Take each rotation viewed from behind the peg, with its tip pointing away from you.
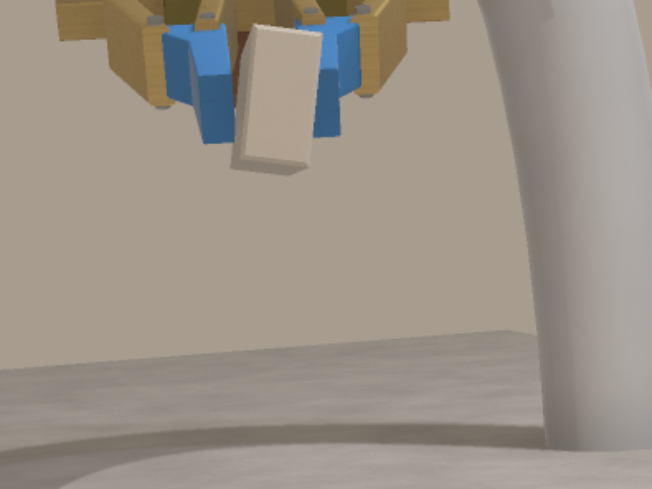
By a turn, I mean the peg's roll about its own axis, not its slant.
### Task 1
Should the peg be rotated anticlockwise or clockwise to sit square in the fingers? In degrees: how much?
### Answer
Clockwise, 10.1°
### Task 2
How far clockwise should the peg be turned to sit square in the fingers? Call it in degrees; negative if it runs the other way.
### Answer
10.1
